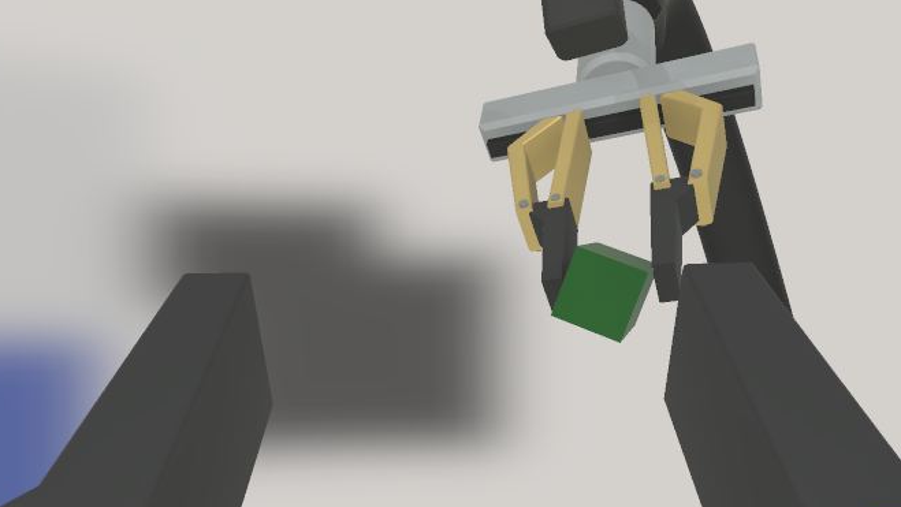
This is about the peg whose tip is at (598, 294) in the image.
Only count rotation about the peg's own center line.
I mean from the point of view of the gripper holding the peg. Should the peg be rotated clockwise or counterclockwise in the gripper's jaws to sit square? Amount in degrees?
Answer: 28.7° clockwise
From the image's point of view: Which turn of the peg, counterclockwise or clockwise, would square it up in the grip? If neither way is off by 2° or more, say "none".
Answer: counterclockwise
